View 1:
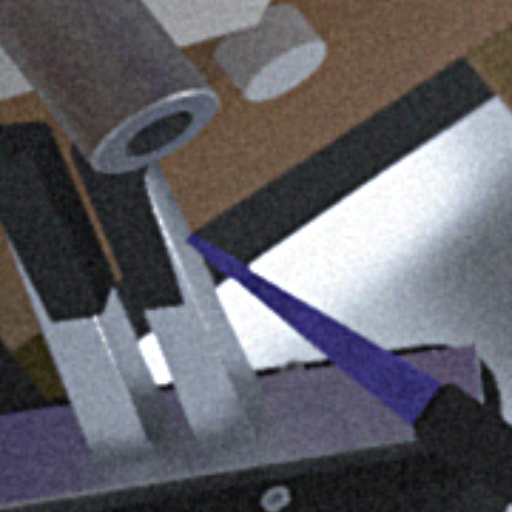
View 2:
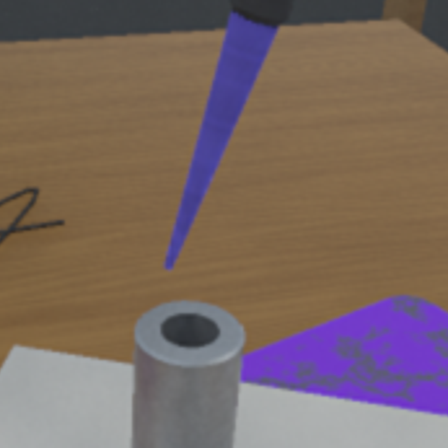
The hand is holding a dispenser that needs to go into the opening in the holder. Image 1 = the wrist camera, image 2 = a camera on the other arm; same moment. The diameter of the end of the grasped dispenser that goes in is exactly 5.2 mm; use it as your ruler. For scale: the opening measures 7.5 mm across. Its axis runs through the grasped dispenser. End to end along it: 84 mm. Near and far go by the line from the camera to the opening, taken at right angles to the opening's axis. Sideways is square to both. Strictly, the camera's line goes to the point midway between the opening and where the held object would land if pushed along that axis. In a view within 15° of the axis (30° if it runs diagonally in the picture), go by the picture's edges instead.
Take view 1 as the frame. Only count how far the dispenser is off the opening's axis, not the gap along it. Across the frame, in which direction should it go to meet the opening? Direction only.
right
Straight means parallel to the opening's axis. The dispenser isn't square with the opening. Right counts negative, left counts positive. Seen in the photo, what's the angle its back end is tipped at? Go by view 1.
-16°
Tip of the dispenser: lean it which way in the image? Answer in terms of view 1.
Right
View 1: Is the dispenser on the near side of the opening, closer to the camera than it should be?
No
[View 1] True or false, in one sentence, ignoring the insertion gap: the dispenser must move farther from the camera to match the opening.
False, it must not move farther from the camera.
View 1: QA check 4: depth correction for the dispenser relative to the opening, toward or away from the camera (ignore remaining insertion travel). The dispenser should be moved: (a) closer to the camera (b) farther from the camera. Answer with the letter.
a
